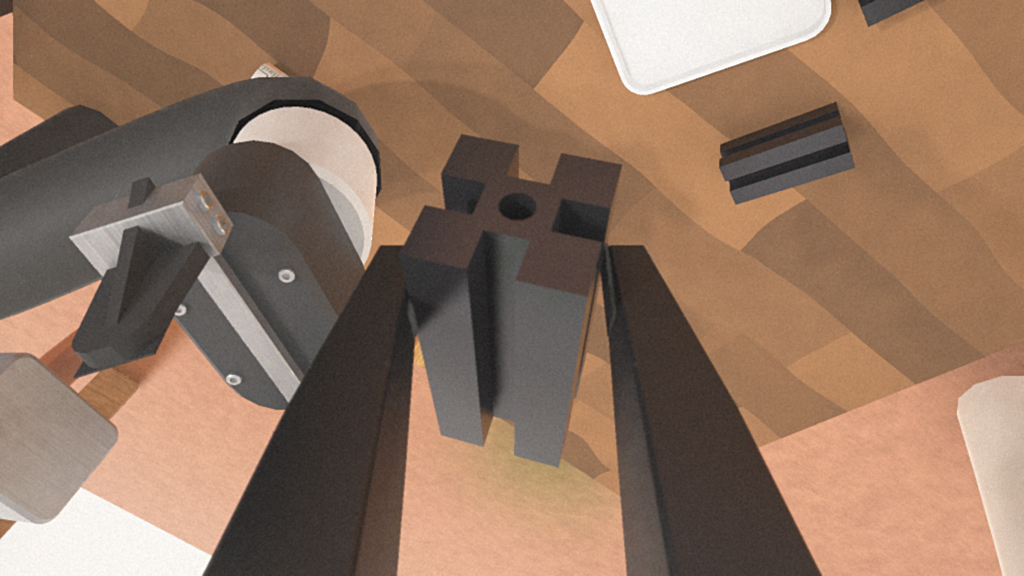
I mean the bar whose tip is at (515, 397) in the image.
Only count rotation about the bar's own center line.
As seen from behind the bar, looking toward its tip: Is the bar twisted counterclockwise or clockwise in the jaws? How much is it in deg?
16 deg clockwise

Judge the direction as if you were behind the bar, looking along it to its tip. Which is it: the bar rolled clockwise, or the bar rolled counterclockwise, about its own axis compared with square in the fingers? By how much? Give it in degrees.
16 deg clockwise
